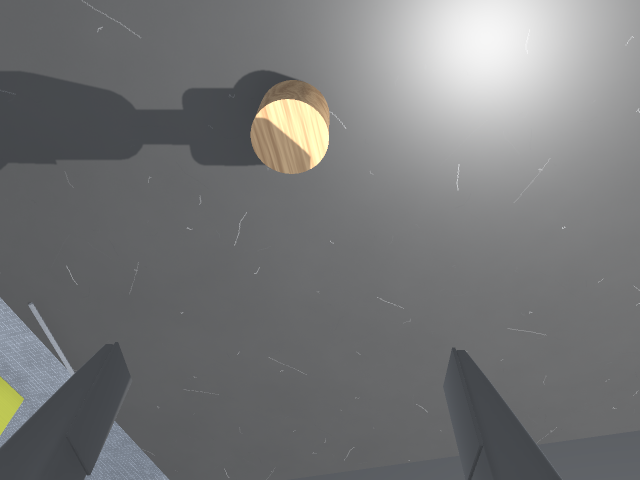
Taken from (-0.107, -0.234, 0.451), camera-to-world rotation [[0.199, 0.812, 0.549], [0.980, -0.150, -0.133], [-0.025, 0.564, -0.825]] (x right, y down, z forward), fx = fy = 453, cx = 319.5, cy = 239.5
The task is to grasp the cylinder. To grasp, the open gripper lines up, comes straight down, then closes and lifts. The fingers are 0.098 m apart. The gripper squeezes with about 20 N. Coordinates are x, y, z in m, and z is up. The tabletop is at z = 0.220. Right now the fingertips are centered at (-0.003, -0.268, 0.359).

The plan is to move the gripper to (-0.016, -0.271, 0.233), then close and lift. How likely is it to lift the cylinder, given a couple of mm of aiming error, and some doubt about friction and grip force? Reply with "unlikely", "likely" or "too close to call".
too close to call

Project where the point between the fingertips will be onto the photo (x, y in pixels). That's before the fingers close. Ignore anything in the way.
(295, 155)

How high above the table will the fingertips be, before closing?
0.013 m

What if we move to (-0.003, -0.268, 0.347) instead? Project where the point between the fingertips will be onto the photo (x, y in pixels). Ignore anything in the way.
(288, 336)

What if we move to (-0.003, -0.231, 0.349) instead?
(402, 327)

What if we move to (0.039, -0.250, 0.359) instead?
(364, 436)

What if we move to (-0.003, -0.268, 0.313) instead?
(295, 270)
